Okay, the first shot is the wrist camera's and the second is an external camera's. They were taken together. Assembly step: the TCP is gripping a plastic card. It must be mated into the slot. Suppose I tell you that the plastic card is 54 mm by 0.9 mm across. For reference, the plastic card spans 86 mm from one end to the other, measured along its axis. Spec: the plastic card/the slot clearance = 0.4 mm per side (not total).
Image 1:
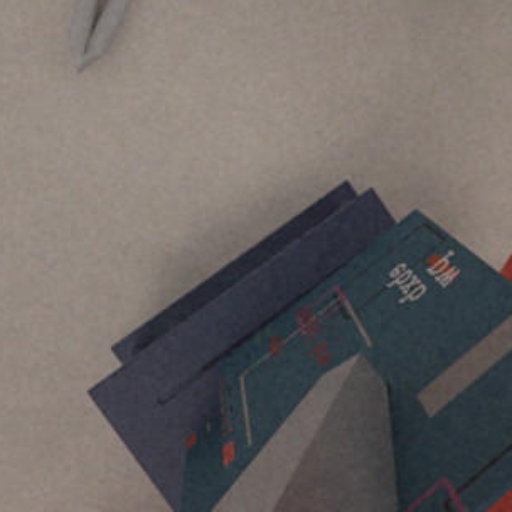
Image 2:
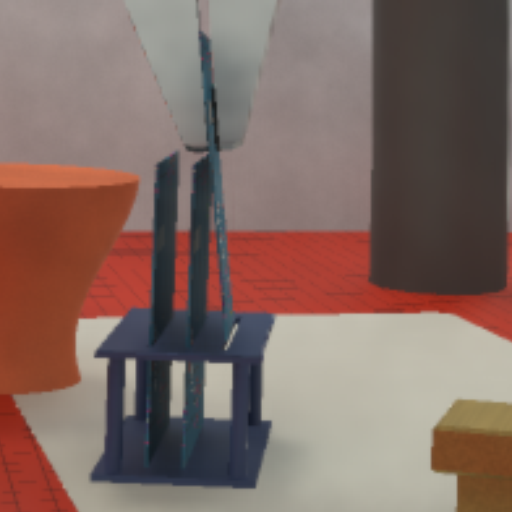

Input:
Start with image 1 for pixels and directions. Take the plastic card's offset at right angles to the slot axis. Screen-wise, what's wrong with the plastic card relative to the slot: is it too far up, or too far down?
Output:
It's too far up on the screen.
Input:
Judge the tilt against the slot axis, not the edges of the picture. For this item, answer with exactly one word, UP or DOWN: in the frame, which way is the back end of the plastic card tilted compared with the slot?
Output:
DOWN
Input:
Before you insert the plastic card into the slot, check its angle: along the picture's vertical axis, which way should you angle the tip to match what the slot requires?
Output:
Down
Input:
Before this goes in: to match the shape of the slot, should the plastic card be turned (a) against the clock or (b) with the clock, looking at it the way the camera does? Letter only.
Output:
b
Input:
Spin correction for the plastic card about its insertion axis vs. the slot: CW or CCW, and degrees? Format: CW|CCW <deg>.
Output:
CW 3
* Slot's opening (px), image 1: [267, 323]
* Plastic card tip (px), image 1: [320, 286]
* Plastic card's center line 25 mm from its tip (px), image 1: [341, 329]
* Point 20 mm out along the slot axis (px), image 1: [273, 347]
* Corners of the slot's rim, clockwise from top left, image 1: [160, 397], [363, 247], [367, 253], [164, 404]
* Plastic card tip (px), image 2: [229, 330]
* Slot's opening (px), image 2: [232, 332]
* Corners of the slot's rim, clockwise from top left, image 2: [236, 317], [241, 317], [227, 349], [221, 348]
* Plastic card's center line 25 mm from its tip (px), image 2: [222, 243]
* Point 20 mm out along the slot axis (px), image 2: [234, 265]
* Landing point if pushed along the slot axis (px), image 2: [229, 340]
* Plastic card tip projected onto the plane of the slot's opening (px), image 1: [318, 283]
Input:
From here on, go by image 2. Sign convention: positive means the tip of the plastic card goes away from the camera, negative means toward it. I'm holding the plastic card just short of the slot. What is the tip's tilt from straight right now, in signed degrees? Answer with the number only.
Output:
-3
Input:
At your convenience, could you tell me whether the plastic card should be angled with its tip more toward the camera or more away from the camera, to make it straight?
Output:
Away
